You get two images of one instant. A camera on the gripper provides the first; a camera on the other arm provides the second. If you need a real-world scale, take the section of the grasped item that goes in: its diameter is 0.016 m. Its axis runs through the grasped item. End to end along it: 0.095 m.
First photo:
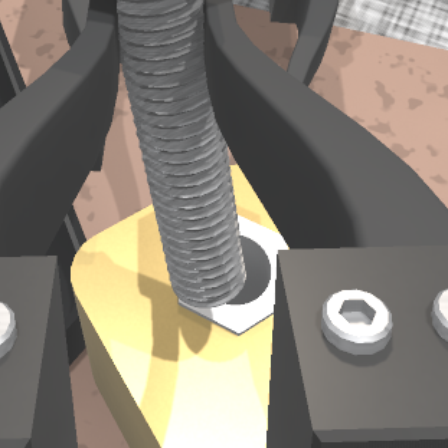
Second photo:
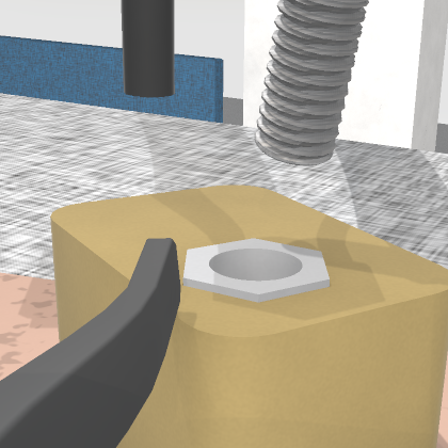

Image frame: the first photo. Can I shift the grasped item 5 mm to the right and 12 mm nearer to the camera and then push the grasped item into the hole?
No. That move goes the wrong way. Tilt the grasped item's back end 9° to the right and 13° nearer to the camera, pivoting on its lower end. Shift the grasped item 5 mm to the right and 12 mm further from the camera. Then slide it straight in.
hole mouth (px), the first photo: [233, 268]
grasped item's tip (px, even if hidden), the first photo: [208, 277]
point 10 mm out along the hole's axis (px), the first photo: [235, 248]
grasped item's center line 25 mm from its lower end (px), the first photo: [192, 191]
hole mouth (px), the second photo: [255, 263]
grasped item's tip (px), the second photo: [293, 147]
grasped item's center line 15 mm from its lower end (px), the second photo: [308, 74]
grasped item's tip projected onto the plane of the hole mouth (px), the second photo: [289, 244]
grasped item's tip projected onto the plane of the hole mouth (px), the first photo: [205, 316]
